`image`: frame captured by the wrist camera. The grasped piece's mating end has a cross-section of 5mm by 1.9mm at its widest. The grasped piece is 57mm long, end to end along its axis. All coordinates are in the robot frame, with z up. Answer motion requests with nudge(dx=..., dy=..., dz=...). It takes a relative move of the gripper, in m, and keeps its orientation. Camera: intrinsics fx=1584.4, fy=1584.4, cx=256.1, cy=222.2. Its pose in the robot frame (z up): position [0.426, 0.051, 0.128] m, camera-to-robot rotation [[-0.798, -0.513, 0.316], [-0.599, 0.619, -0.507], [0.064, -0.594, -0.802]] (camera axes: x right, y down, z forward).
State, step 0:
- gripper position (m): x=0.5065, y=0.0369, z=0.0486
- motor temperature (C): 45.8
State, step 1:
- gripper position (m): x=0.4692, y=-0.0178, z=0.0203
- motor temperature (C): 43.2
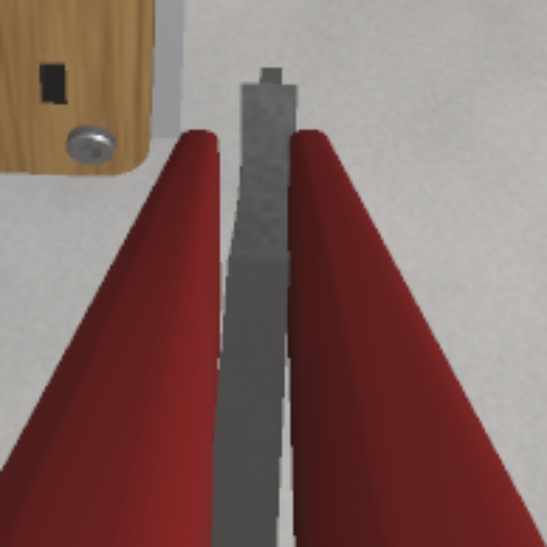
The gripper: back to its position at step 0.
nudge(dx=0.0373, dy=0.0547, dz=0.0283)
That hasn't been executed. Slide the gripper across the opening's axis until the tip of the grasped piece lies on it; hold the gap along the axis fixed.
nudge(dx=0.0156, dy=0.0117, dz=-0.0025)
